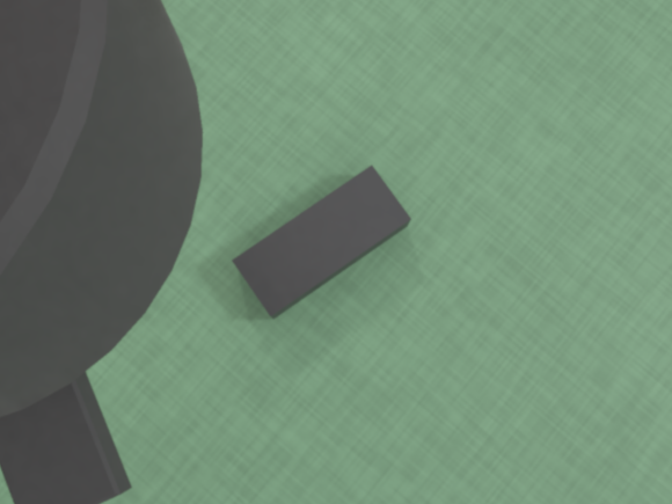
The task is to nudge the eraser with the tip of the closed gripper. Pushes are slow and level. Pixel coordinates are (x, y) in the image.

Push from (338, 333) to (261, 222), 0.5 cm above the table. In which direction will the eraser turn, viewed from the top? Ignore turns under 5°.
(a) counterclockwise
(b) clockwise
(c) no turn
b
